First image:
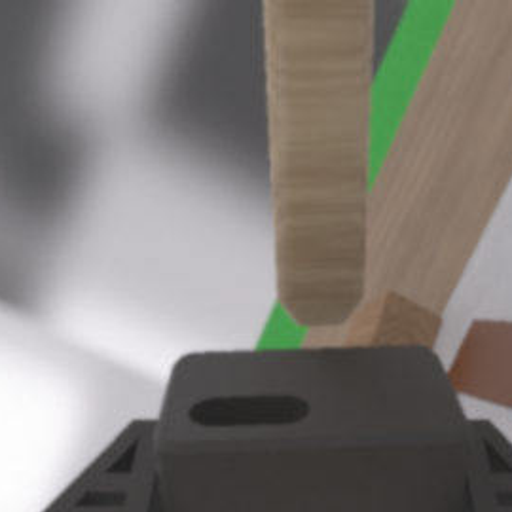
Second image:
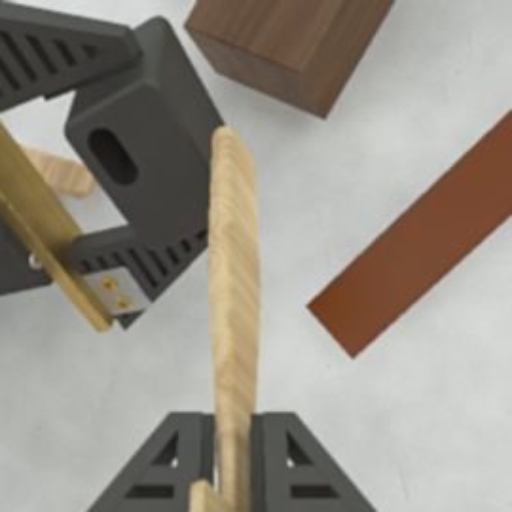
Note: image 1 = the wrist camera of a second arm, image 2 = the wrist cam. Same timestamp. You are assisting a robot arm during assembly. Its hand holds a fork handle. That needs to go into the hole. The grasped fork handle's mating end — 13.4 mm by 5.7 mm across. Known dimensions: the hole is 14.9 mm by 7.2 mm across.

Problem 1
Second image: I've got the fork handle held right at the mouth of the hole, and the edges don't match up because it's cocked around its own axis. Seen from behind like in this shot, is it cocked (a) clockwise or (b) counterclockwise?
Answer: b
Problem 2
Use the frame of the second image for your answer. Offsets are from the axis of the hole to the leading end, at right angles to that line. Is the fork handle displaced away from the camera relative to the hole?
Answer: No
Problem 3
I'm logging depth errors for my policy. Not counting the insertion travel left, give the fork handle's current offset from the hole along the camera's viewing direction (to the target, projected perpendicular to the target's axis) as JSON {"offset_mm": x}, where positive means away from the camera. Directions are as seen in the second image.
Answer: {"offset_mm": -8.2}
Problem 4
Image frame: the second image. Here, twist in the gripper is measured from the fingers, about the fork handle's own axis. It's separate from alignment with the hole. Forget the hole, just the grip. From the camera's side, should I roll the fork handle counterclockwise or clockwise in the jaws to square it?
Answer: clockwise
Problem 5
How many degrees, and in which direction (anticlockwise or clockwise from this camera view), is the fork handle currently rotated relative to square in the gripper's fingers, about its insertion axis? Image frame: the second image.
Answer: 31°, anticlockwise
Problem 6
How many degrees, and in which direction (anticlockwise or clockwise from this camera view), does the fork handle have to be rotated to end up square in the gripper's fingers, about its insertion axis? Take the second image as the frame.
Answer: 31°, clockwise
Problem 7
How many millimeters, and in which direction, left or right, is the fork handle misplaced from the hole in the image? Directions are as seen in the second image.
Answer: 27.2 mm, right
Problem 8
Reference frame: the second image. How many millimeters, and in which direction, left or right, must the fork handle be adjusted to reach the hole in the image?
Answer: 27.2 mm, left
